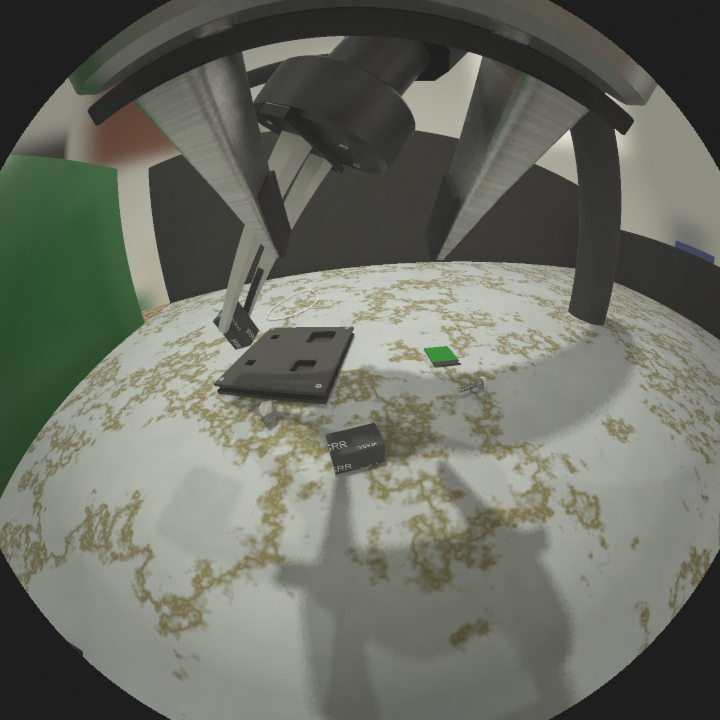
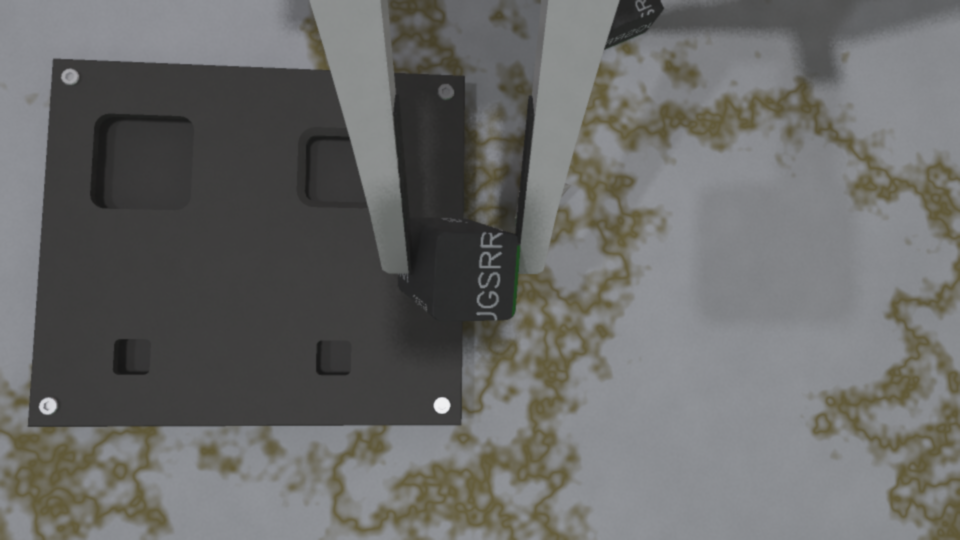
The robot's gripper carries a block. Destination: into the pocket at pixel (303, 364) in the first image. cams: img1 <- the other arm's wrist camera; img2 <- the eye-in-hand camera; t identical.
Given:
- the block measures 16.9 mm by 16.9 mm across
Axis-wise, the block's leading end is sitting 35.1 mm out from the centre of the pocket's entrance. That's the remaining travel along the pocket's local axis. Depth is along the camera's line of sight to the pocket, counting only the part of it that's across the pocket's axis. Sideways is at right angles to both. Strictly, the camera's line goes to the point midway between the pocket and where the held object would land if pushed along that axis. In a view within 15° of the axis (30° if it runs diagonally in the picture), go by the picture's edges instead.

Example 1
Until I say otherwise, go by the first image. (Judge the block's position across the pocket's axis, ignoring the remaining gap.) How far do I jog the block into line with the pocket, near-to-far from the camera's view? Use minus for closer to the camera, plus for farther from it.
+7.3 mm

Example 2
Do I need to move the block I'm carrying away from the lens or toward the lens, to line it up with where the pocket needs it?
I need to move it away from the lens.

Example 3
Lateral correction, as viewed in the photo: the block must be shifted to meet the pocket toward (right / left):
Right

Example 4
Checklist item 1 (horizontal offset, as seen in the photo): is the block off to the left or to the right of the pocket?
Left

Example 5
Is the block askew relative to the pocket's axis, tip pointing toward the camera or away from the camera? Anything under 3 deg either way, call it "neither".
away

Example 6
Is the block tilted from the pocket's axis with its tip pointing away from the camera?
yes
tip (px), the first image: (247, 339)
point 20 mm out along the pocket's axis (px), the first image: (298, 342)
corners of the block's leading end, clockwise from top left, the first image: (244, 334), (260, 329), (251, 345), (234, 350)
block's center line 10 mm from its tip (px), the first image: (239, 329)
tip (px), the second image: (435, 255)
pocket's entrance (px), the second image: (338, 167)
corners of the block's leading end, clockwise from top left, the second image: (400, 216), (473, 218), (468, 291), (397, 292)
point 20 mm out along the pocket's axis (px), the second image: (330, 148)
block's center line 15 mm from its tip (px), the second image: (457, 266)
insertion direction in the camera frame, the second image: [-0.09, 0.09, 0.99]
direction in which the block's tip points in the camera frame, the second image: [-0.34, -0.17, 0.92]
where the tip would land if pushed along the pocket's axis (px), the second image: (431, 269)
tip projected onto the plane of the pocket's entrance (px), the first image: (259, 380)

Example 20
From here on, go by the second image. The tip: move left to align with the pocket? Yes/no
yes

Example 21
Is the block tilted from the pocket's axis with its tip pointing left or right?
left
